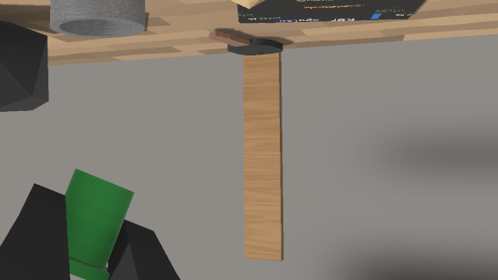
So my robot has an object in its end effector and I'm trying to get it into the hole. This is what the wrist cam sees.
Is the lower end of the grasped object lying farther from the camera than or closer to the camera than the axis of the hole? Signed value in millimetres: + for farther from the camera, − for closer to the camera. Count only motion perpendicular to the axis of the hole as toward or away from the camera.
-2.5
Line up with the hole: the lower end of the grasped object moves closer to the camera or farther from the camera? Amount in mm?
2.5 mm farther
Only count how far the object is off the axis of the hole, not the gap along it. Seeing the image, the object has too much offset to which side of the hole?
The right
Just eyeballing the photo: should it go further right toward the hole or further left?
It should go further left.
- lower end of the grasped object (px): [104, 180]
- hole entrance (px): [97, 28]
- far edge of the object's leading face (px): [104, 180]
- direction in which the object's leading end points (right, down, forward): [0.37, -0.92, 0.12]
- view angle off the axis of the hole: 77.5 degrees
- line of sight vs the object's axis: 89.9 degrees
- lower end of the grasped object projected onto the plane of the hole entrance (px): [108, 25]
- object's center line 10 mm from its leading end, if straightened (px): [103, 237]
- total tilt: 20.5 degrees
